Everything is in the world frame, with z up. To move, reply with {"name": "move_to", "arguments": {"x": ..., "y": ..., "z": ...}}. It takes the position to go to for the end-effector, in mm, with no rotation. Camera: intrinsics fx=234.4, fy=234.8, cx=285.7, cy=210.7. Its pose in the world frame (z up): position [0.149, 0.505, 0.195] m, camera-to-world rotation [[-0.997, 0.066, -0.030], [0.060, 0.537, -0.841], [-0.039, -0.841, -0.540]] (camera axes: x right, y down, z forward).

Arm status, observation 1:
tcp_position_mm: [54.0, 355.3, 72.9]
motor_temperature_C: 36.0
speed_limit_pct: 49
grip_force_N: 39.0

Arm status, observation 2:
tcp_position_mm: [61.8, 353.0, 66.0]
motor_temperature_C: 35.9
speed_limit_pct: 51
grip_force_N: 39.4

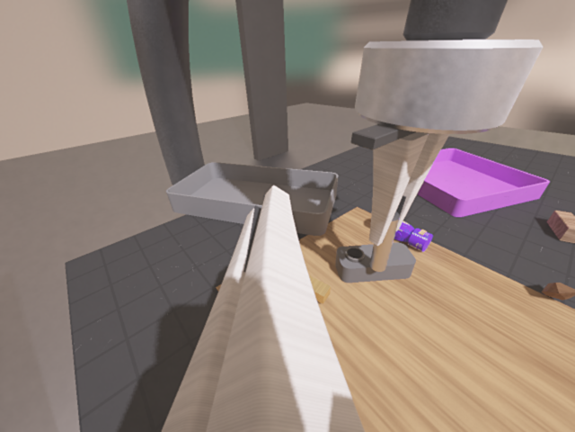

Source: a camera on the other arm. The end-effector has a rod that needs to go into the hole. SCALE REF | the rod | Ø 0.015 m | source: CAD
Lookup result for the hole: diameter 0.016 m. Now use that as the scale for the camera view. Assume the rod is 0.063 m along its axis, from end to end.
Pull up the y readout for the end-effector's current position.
353.0 mm

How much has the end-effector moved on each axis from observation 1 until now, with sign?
[7.8, -2.3, -6.9]
